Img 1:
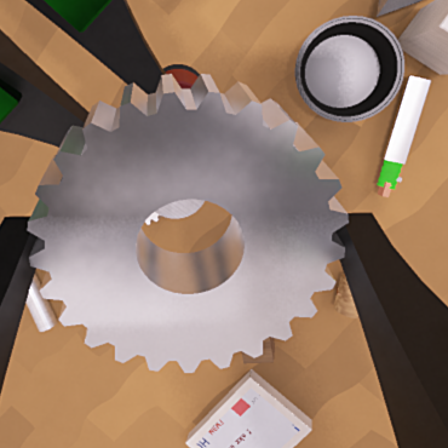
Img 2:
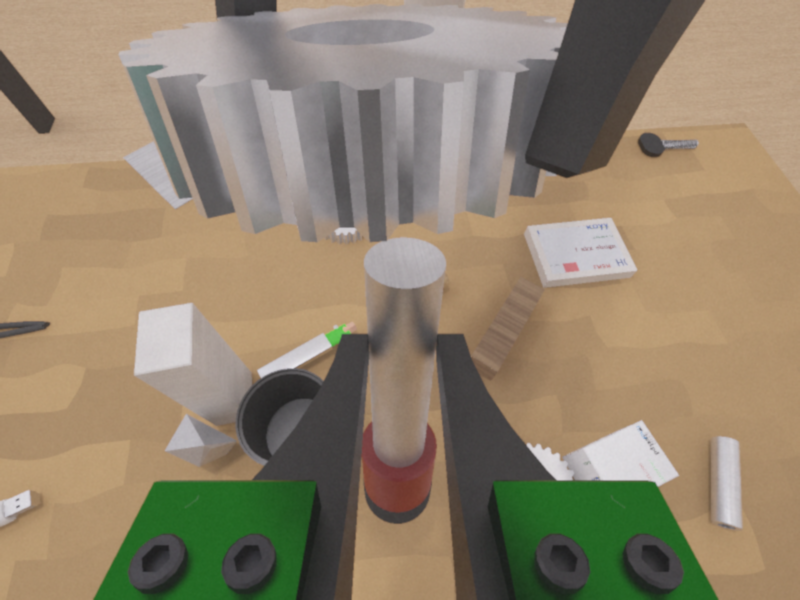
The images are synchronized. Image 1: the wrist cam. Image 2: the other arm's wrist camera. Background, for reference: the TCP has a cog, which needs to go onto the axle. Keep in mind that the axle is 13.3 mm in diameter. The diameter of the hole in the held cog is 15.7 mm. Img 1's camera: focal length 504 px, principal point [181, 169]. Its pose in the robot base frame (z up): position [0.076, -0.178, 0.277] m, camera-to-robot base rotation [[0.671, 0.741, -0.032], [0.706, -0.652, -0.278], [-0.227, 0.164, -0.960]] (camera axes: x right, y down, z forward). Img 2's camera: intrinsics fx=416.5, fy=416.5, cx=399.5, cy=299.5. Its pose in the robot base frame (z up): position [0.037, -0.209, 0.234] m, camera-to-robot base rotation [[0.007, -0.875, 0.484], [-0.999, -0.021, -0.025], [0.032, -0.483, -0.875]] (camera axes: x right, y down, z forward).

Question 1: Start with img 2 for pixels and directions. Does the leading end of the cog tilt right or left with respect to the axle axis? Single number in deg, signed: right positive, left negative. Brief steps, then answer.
Leading end at [368, 140]
10 mm back along its center line: [361, 47]
If it were straight, that would be at [364, 48]
The difference has a component of 3.5 px left
At about 9.29 px/mm, that's 3.5 / 9.29 = 0.4 mm
Its tail end leans asin(0.4 / 10) = 2° that way, so its leading end points right
=> 2
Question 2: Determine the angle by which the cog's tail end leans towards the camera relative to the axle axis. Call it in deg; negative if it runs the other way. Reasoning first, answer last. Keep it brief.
Leading end at [368, 140]
10 mm back along its center line: [361, 47]
If it were straight, that would be at [364, 48]
The difference has a component of 0.9 px away from the camera
At about 2.32 px/mm, that's 0.9 / 2.32 = 0.4 mm
Its tail end leans asin(0.4 / 10) = 2° that way, so its leading end points towards the camera
=> -2
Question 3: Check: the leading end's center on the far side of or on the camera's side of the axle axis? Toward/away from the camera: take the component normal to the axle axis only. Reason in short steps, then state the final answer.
Img 2: leading end at [368, 140], axle at [405, 261]
Img 1: leading end at [185, 212], axle at [175, 190]
Let g be the gap along the axis, d the offset away from img 2's camera, and s the offset to the right in img 2
s ≈ -5.2 mm
In img 2 it looks 14.7 mm out along the axis: 0.79 g + 0.61 d + 0.03 s = 14.7
In img 1 it looks 1.8 mm across the axis (right is positive): 0.74 d - 0.67 s = 1.8
Solving: g = 20.6 mm, d = -2.3 mm
=> camera's side
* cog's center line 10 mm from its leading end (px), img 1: [189, 243]
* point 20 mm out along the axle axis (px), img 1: [173, 238]
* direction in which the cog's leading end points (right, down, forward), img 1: [-0.05, -0.37, 0.93]
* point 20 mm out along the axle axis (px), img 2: [409, 138]
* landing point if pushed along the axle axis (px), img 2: [372, 270]
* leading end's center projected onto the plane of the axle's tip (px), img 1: [184, 166]
